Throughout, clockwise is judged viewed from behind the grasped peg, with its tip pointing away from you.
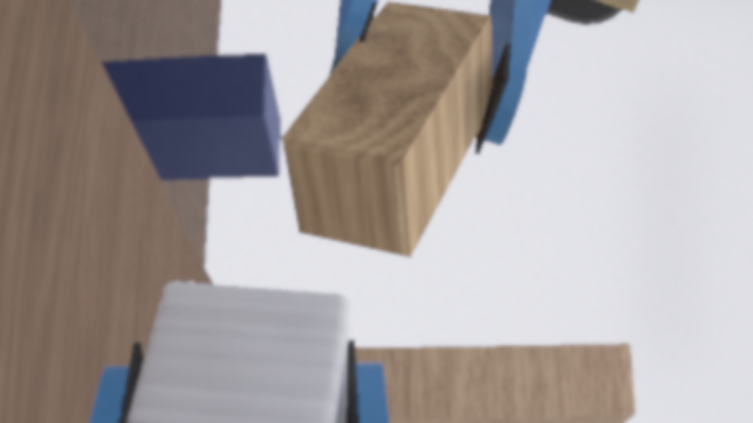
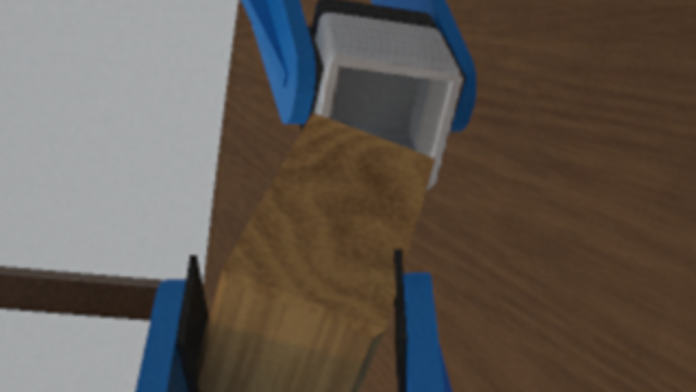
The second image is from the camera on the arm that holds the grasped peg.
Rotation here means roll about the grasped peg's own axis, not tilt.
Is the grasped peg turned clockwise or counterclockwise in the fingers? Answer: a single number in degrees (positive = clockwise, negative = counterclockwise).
19.3

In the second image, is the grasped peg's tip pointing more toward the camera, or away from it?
away
